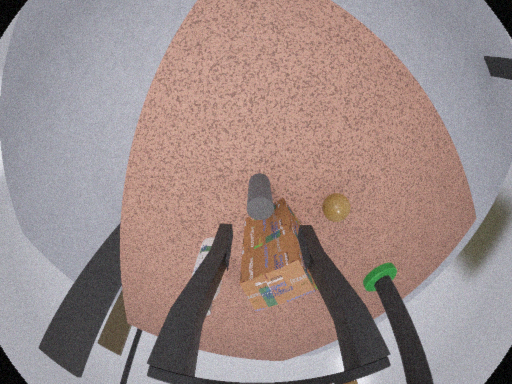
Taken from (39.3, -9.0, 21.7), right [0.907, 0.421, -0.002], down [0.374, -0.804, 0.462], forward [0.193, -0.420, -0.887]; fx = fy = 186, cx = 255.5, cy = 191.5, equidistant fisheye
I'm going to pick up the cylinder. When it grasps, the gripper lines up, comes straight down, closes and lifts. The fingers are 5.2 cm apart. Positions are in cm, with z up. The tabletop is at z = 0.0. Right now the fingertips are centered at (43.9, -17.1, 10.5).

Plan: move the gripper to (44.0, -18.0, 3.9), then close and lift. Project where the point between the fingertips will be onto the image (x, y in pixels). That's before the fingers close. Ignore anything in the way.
(260, 198)

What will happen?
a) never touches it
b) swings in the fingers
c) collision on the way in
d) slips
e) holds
e

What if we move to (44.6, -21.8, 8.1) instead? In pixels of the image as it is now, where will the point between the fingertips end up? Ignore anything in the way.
(250, 249)

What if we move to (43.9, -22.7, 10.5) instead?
(239, 270)
